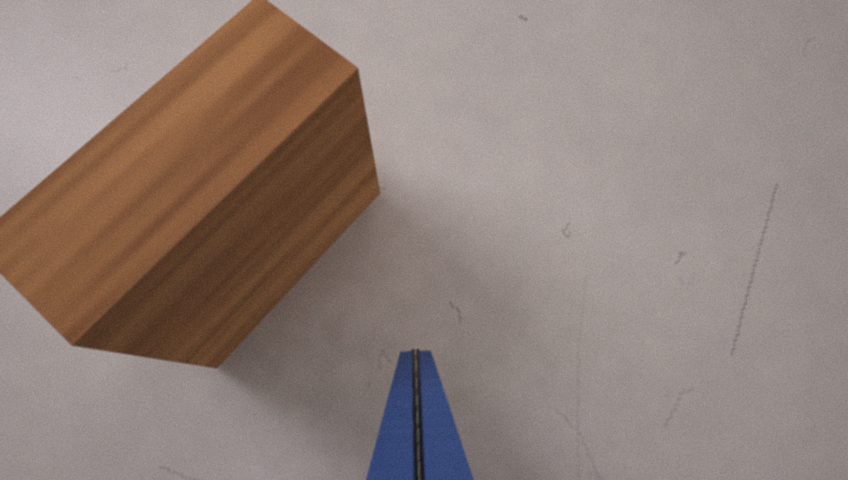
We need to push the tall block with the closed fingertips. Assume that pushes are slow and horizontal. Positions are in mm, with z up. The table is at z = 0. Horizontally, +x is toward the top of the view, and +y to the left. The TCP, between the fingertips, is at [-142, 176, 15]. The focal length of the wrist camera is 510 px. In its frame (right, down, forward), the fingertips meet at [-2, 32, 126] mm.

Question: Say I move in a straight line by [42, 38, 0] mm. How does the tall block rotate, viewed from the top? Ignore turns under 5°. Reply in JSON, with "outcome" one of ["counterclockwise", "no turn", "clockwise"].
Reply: {"outcome": "counterclockwise"}
